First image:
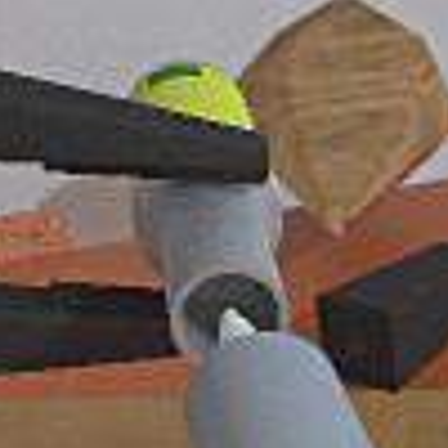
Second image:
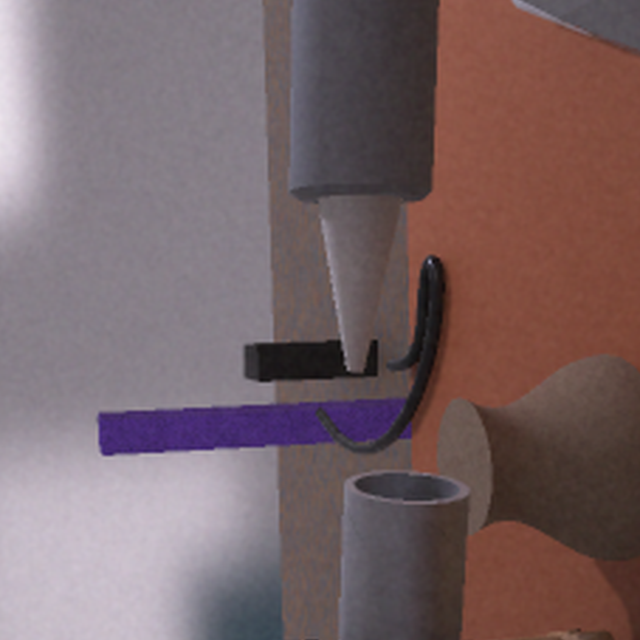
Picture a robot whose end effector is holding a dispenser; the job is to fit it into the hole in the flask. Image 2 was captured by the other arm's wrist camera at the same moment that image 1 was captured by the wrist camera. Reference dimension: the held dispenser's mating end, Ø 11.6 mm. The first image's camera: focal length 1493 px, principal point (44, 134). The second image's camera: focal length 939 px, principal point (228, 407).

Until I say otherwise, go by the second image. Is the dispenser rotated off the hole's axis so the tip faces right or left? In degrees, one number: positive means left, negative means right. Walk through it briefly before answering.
Tip at (355, 371)
30 mm back along its center line: (361, 150)
If it were straight, that would be at (363, 148)
The difference has a component of 2.4 px left
At about 7.48 px/mm, that's 2.4 / 7.48 = 0.3 mm
Its tail end leans asin(0.3 / 30) = 1° that way, so its tip points right
So: -1

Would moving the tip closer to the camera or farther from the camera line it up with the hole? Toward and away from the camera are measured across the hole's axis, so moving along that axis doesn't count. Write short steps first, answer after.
The second image: tip at (355, 371), hole at (406, 486)
The first image: tip at (229, 317), hole at (230, 319)
Let g be the gap along the axis, d the offset away from the second image's camera, and s the offset to the right in the second image
s ≈ -7.8 mm
In the second image it looks 15.5 mm out along the axis: 0.97 g + 0.26 d + 0.01 s = 15.5
In the first image it looks -0.1 mm across the axis (right is positive): 0.92 d - 0.39 s = -0.1
Solving: g = 17.0 mm, d = -3.4 mm
So: Farther

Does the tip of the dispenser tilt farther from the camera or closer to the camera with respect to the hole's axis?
Closer

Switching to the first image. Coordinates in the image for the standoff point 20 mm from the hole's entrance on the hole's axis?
(244, 381)

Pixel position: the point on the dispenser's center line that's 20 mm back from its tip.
(255, 385)

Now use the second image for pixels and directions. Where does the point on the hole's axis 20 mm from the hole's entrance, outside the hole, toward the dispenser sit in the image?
(412, 348)

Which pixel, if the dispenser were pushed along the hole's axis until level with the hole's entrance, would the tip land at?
(351, 489)

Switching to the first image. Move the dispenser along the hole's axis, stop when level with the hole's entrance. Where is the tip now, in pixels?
(218, 268)
